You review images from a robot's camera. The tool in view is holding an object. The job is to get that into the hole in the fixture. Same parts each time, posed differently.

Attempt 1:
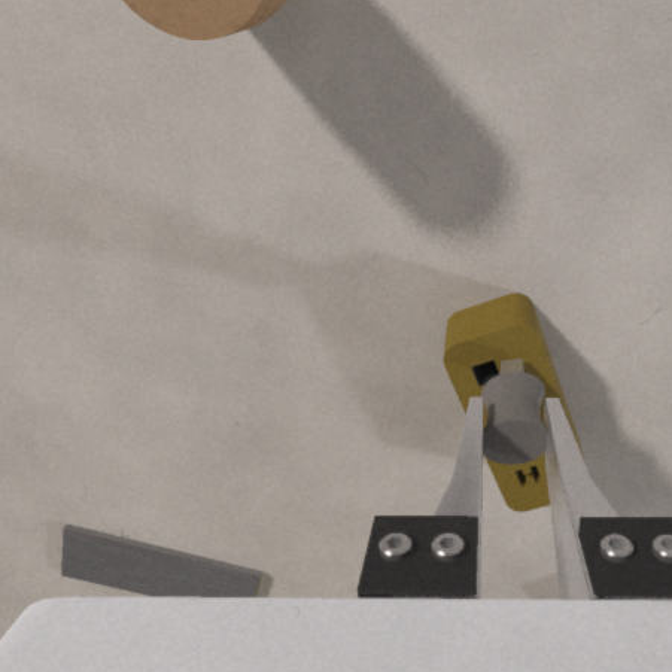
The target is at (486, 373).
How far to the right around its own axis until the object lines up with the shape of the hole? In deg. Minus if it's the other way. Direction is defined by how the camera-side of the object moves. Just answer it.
-9
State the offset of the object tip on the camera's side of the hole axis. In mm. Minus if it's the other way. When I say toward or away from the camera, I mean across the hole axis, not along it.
2.3
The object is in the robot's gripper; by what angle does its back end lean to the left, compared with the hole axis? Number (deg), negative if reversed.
2
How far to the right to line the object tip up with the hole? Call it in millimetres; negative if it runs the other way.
-7.9
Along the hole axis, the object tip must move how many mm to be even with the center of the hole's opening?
1.8 mm

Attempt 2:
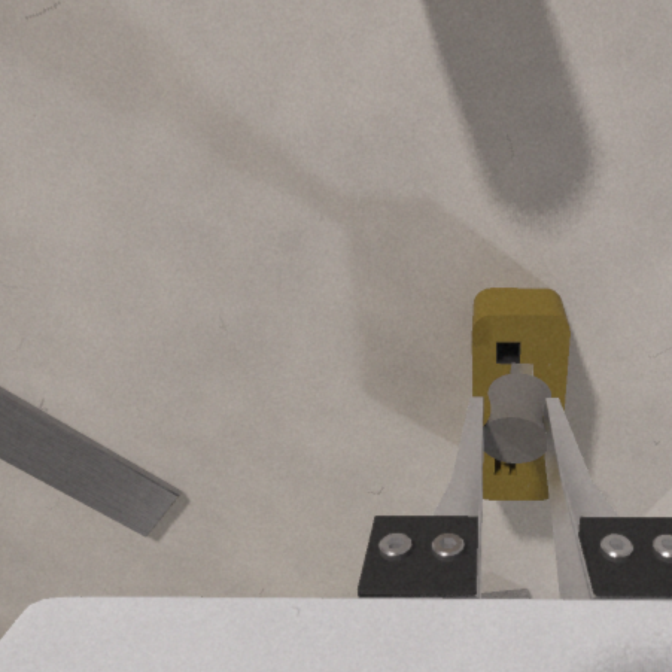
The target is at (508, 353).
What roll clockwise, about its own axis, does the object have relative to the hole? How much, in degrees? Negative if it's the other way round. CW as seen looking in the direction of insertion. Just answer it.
0
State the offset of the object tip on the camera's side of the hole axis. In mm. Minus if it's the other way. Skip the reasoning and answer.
-3.5
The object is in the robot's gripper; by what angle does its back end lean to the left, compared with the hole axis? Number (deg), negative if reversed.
6
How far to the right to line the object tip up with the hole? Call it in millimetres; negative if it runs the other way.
-3.7
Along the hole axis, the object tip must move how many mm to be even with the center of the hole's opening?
7.0 mm

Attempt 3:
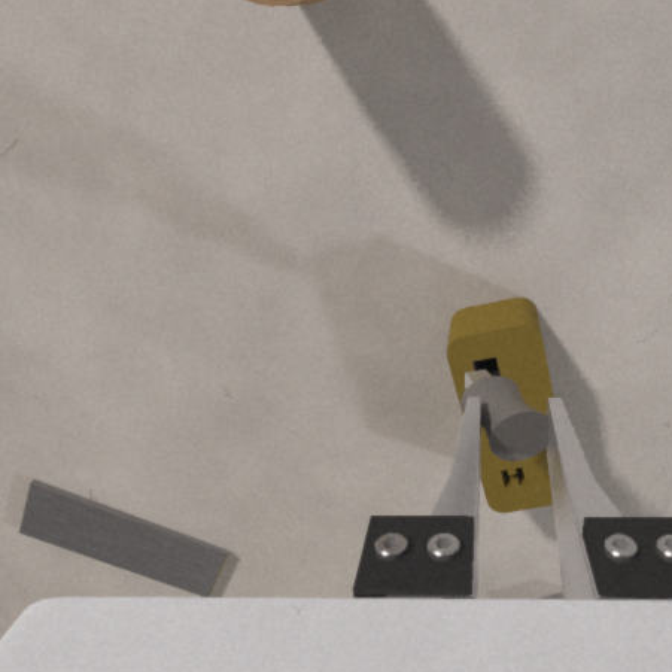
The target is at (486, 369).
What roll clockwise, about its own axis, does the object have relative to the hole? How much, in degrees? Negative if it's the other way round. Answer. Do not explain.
13
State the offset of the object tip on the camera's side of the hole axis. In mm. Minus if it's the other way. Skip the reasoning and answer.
0.4
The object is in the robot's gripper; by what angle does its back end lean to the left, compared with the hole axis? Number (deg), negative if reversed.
-20
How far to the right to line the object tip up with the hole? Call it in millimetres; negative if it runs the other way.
3.5
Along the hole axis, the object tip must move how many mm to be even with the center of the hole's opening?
8.0 mm

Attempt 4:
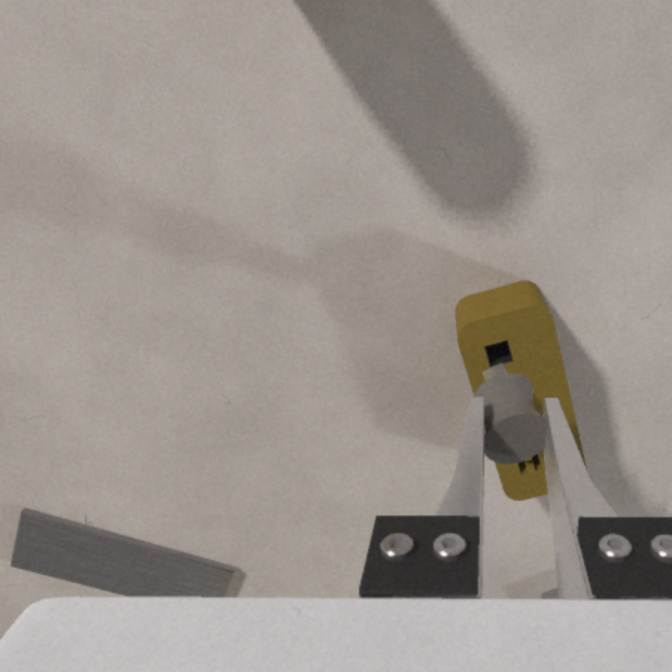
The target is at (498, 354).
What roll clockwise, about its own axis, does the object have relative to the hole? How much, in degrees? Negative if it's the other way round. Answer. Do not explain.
-8
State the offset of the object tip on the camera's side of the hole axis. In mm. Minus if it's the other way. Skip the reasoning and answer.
-3.4
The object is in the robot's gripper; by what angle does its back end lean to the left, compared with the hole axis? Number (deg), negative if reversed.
-3
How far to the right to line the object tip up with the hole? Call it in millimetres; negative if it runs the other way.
2.1
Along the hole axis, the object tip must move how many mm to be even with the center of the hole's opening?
7.0 mm

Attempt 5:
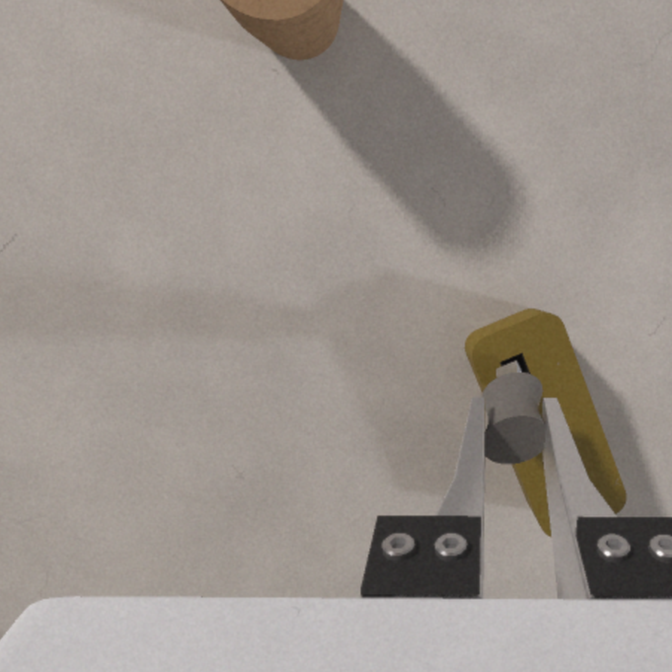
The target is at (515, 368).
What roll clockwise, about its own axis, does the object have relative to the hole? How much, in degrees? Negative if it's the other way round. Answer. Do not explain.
-4
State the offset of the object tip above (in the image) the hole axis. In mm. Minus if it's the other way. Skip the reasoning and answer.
-1.0
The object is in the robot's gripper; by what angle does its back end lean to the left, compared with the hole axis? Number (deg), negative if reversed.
7
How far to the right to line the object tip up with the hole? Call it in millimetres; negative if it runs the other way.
1.7
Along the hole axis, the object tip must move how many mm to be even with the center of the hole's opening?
Hard to tell when looking along the axis: about 0 to 6 mm. A look from the side would help.

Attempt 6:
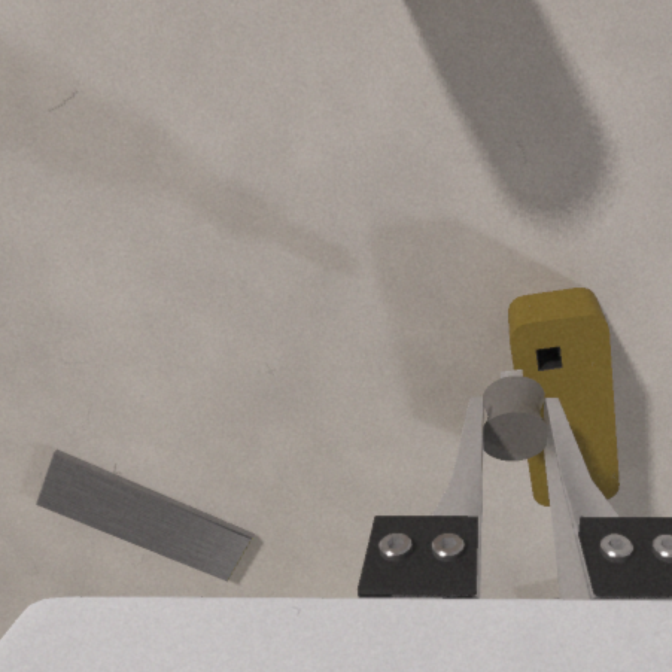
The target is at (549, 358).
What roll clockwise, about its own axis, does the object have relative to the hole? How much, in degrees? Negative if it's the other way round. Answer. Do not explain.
0
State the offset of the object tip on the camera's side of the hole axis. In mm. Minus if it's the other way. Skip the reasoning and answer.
-3.3
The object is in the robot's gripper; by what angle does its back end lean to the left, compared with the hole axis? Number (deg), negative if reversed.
1
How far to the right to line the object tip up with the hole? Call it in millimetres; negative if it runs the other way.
11.5
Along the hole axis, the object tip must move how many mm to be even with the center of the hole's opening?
4.3 mm

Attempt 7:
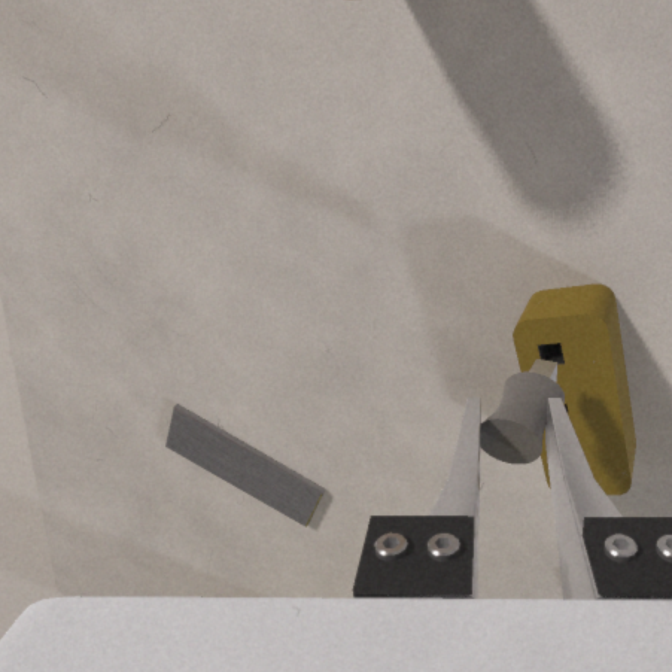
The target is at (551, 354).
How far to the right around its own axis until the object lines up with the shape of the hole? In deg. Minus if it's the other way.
-14
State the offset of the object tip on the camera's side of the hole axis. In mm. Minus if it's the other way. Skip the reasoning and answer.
1.7
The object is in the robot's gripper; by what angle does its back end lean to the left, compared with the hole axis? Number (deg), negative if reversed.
4
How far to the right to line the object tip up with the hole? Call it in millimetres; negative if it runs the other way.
-0.4
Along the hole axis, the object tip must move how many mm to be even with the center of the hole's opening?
12.0 mm

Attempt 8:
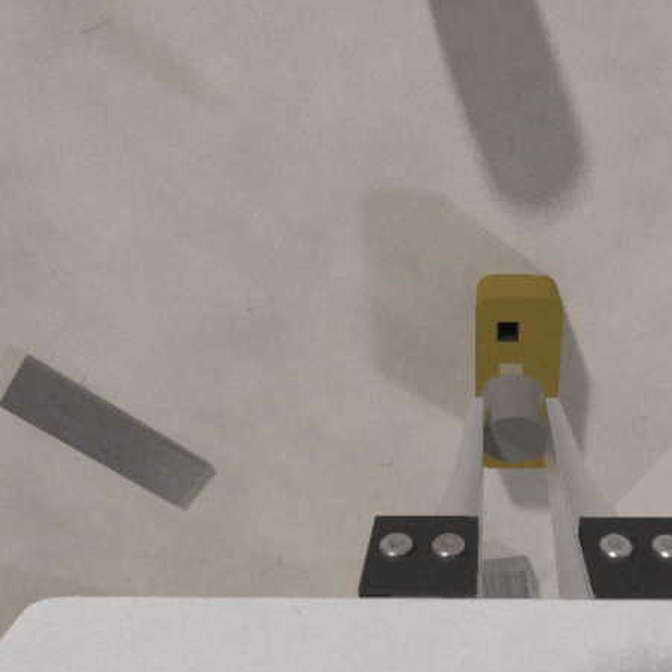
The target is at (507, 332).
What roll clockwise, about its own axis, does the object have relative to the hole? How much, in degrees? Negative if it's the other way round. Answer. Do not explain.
0
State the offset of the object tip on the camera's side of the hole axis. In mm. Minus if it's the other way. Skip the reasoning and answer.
0.0
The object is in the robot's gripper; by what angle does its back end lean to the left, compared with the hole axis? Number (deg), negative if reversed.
0
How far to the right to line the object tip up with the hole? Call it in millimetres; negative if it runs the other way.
0.0
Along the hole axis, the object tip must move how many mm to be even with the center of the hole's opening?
29.9 mm
